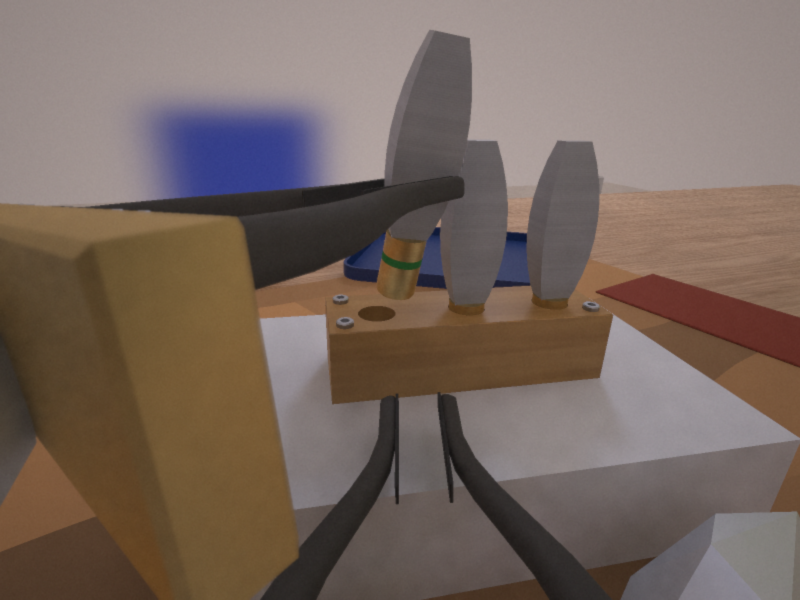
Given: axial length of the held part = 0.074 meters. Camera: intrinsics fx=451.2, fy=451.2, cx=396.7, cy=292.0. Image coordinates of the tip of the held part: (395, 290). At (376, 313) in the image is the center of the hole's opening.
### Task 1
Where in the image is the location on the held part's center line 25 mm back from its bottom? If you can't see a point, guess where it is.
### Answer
(410, 219)

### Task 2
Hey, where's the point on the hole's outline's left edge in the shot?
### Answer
(357, 313)

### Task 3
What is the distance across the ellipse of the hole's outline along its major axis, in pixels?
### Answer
38 px

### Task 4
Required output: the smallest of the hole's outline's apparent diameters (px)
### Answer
16 px

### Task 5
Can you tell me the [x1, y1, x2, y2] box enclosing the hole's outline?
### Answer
[357, 305, 395, 321]

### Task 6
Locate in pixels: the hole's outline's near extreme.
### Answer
(376, 321)

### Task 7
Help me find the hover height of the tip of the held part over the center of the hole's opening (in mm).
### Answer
10.5 mm

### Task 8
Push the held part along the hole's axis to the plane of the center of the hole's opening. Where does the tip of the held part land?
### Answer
(394, 319)

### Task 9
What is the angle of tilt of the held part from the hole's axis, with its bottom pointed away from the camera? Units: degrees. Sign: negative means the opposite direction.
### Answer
8

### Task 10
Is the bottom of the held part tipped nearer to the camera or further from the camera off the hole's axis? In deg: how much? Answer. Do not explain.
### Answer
further, 8°

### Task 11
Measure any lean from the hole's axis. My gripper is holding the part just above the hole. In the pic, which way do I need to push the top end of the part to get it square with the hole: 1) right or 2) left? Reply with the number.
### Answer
2

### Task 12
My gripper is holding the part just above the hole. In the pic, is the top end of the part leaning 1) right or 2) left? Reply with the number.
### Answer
1

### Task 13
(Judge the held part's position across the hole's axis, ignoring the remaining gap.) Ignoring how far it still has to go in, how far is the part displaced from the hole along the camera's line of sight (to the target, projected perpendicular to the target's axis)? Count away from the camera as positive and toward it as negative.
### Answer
-4.7 mm

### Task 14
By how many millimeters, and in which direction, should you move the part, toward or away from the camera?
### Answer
4.7 mm away from the camera
